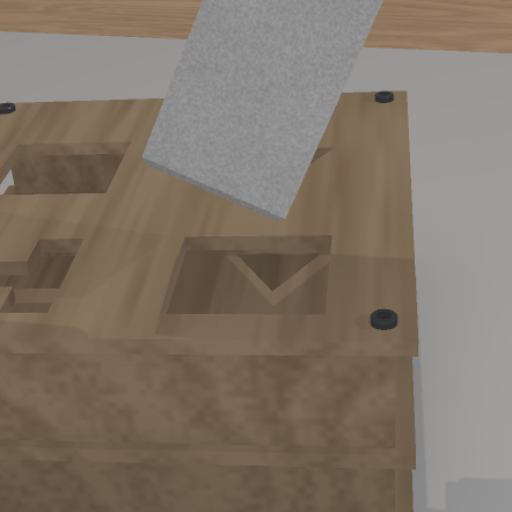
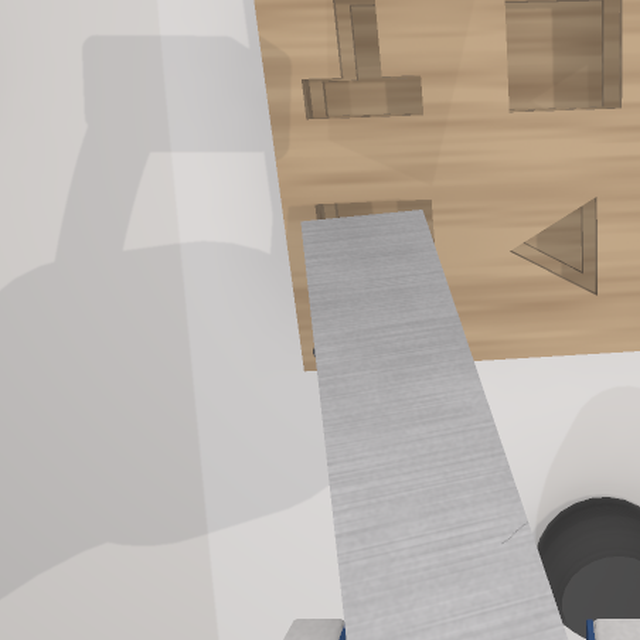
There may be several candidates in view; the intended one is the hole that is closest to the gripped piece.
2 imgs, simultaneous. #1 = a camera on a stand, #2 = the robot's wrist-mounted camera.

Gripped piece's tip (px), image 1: [220, 178]
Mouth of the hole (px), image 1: [249, 272]
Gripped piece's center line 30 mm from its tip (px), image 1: [289, 13]
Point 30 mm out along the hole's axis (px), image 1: [238, 118]
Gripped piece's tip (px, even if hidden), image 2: [366, 259]
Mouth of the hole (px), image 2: [378, 257]
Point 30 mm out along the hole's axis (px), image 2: [361, 289]
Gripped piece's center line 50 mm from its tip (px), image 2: [403, 430]
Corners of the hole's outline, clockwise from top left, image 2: [314, 204], [431, 199], [439, 308], [328, 314]
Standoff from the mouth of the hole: 19.0 mm
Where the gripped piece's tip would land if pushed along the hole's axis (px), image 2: [377, 242]
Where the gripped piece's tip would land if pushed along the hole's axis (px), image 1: [228, 272]
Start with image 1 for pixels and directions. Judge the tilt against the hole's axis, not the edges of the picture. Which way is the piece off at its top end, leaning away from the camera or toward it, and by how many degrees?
Away from the camera, 9°
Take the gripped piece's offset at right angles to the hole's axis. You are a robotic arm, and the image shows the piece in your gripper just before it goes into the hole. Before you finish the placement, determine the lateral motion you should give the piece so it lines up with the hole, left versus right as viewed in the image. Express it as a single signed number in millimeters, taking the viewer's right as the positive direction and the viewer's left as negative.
+4.0 mm
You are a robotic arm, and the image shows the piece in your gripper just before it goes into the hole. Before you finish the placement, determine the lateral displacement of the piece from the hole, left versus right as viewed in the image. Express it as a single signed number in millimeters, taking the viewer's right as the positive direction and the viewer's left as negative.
-4.0 mm
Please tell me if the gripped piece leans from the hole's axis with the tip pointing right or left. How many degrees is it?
Left, 27 deg
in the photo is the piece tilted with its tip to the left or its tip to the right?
left
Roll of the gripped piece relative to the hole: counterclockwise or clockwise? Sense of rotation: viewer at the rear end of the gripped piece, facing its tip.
Clockwise
